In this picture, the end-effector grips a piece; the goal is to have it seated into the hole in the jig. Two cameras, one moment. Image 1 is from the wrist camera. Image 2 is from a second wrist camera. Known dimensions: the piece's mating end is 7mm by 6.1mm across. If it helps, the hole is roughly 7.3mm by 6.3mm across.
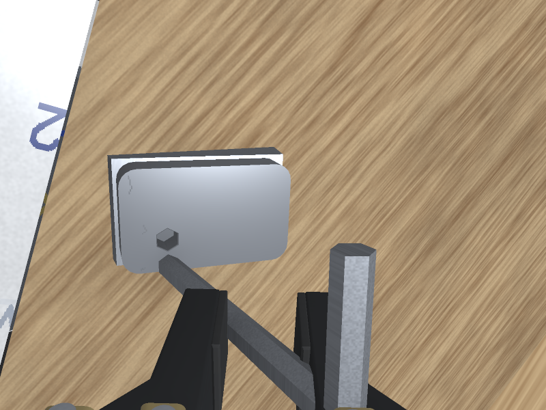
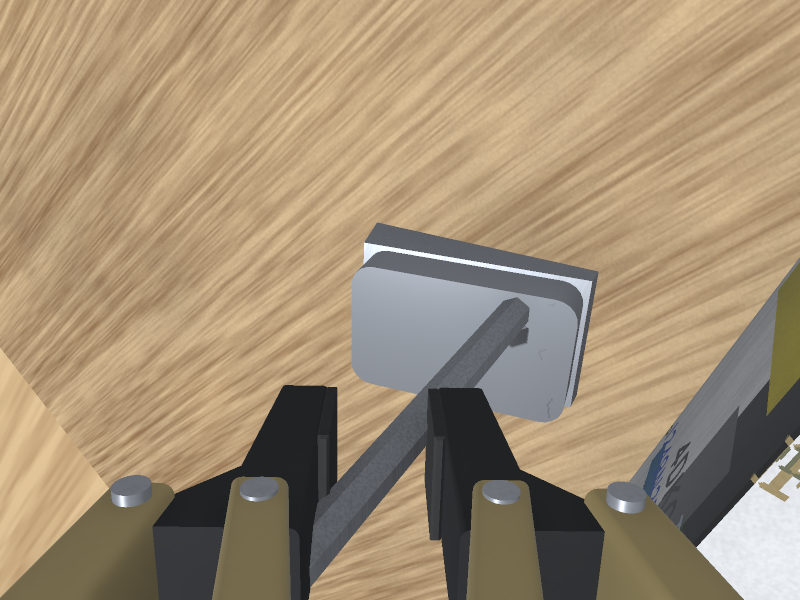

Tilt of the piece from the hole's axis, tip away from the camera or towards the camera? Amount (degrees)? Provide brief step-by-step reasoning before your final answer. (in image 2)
Tip at [516, 310]
50 mm back along its center line: [402, 441]
If it were straight, that would be at [457, 444]
The difference has a component of 24.9 px away from the camera
At about 4.68 px/mm, that's 24.9 / 4.68 = 5.3 mm
Its tail end leans asin(5.3 / 50) = 6° that way, so its tip points towards the camera
Final answer: towards, 6 degrees

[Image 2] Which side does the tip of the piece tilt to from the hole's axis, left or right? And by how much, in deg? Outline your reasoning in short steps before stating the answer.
Tip at [516, 310]
50 mm back along its center line: [402, 441]
If it were straight, that would be at [457, 444]
The difference has a component of 52.6 px left
At about 6.11 px/mm, that's 52.6 / 6.11 = 8.6 mm
Its tail end leans asin(8.6 / 50) = 10° that way, so its tip points right
Final answer: right, 10 degrees

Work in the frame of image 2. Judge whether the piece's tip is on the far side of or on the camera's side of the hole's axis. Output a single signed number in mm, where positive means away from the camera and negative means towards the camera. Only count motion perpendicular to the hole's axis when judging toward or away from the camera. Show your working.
Image 2: tip at [516, 310], hole at [513, 333]
Image 1: tip at [167, 264], hole at [167, 239]
Let g be the gap along the axis, d the offset away from image 2's camera, and s the offset to the right in image 2
s ≈ -1.4 mm
In image 2 it looks -5.0 mm out along the axis: 0.5 g + 0.87 d + 0.01 s = -5.0
In image 1 it looks 7.0 mm out along the axis: 0.38 g - 0.76 d - 0.53 s = 7.0
Solving: g = 2.3 mm, d = -7.1 mm
Final answer: -7.1

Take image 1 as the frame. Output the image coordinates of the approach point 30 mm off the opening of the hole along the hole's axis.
[185, 280]

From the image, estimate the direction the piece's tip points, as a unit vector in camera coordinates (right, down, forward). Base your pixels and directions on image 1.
[-0.52, -0.20, 0.83]

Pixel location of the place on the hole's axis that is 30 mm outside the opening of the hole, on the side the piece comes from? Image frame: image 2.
[483, 405]

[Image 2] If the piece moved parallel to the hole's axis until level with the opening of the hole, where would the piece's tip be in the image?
[518, 305]

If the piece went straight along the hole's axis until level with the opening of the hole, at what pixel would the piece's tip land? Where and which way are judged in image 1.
[166, 261]
